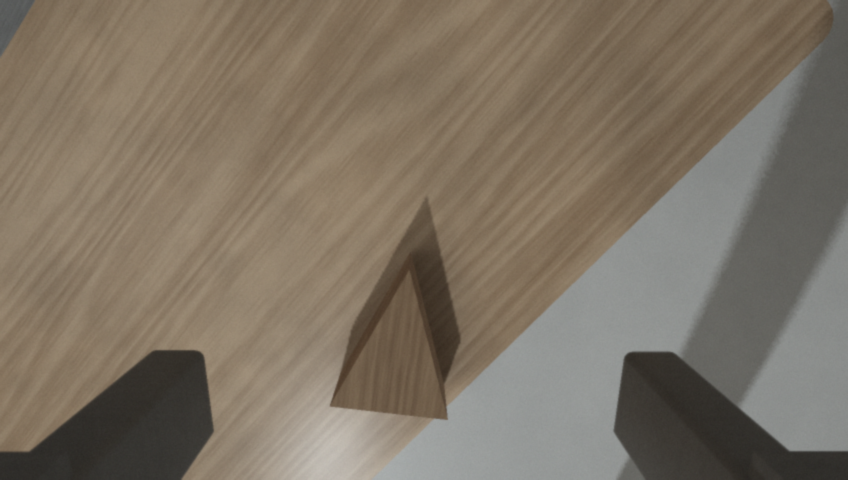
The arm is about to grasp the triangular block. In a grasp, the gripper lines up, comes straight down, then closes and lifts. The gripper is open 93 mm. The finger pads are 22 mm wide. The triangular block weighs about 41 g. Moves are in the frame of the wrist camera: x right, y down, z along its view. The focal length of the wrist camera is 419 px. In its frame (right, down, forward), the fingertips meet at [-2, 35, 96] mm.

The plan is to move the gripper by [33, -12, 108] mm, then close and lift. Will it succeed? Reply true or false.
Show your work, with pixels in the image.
Open fingertips: [391, 286] and [581, 287]
Their height above the table: 19 mm
Way in: a finger hits the triangular block at [386, 314].
Answer: false

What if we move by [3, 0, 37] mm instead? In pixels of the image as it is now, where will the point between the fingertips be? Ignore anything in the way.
[428, 349]
